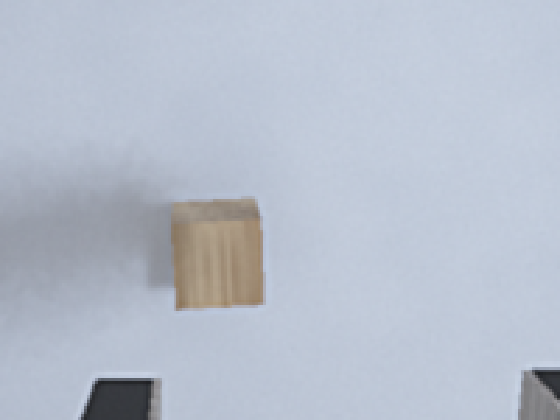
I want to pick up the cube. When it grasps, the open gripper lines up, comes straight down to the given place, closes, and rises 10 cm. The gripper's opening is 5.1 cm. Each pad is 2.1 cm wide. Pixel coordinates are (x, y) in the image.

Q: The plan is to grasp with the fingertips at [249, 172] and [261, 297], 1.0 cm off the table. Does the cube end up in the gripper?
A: Yes
